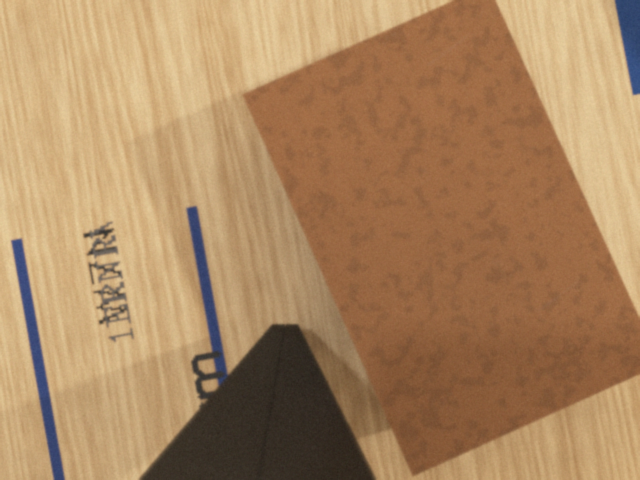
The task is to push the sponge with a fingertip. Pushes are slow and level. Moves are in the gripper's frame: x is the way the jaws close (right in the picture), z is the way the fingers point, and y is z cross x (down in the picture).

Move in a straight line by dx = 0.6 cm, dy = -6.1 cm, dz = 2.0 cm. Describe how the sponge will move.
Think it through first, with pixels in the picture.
The push goes from (285, 344) to (307, 137).
In the picture, it goes mostly up.
The center of mass is at (435, 231). Projected to the push's height, it's at (428, 231).
The push's line passes left of the center of mass.
Pushing up, left of the center of mass, turns it clockwise.
Answer: It slides, and turns clockwise by about 15° (seen from above).

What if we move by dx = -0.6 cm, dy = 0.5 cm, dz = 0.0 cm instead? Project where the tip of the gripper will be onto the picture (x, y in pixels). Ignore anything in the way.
(268, 360)
